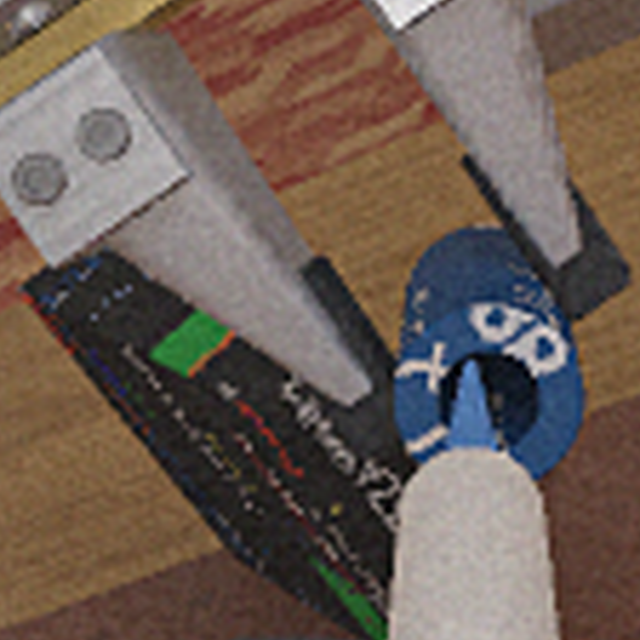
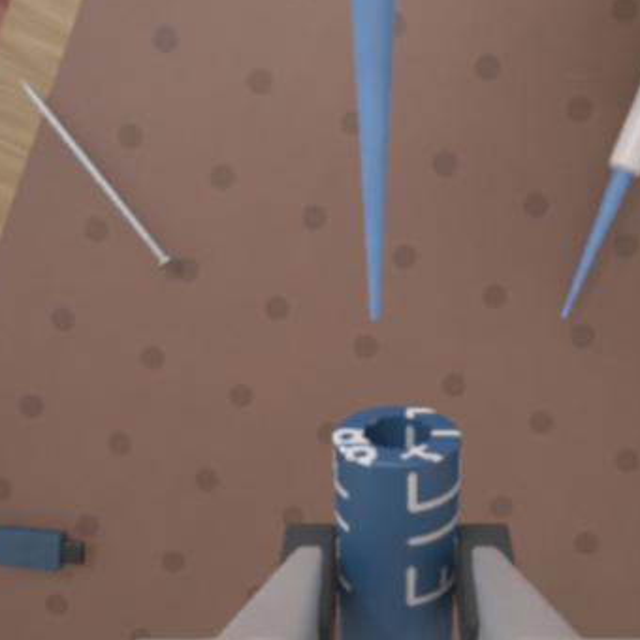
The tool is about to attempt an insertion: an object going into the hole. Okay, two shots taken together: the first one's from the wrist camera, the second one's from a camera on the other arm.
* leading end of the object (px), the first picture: [470, 367]
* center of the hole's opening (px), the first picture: [488, 401]
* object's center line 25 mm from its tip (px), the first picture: [470, 435]
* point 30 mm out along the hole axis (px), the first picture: [492, 481]
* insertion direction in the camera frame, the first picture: [0.00, -0.18, 0.98]
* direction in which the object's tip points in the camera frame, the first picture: [0.00, -0.18, 0.98]
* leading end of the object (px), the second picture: [375, 317]
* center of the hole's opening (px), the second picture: [397, 432]
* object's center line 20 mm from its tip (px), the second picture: [374, 159]
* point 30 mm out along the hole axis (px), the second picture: [398, 234]
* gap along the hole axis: 2.10 cm
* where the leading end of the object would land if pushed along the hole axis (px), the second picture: [376, 458]
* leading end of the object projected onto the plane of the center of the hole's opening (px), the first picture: [469, 320]
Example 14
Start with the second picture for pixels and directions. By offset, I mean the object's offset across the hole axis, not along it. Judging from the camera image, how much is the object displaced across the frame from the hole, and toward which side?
3.1 mm toward the left
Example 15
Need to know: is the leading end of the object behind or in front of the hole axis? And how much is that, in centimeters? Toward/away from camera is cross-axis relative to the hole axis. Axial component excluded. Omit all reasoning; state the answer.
in front, 0.79 cm
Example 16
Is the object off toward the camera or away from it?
toward
